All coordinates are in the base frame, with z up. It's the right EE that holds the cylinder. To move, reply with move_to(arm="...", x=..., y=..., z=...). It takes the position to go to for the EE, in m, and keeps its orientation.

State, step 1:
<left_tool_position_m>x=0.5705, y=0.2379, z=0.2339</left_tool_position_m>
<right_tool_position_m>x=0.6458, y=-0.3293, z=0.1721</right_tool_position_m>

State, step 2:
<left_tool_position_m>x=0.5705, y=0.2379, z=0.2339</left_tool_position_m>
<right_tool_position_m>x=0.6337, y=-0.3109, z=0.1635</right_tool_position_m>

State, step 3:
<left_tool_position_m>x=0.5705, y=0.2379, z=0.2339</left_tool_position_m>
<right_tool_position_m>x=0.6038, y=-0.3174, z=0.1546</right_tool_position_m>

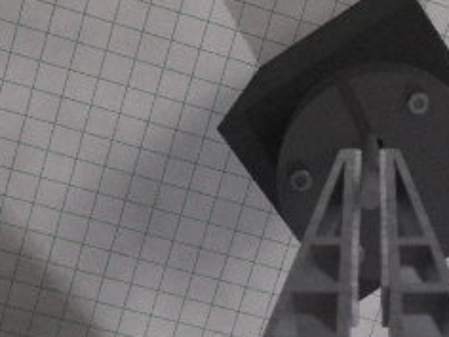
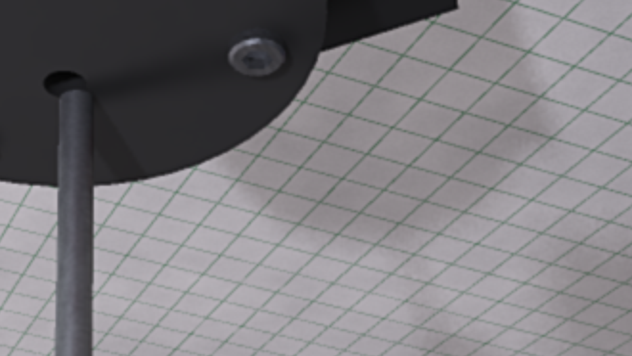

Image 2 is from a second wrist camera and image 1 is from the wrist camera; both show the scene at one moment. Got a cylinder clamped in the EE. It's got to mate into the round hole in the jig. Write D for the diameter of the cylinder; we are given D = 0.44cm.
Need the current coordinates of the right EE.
x=0.6038, y=-0.3174, z=0.1546
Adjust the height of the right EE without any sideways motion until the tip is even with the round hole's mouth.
move_to(arm="right", x=0.6038, y=-0.3174, z=0.1541)
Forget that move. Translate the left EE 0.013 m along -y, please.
move_to(arm="left", x=0.5705, y=0.2249, z=0.2339)
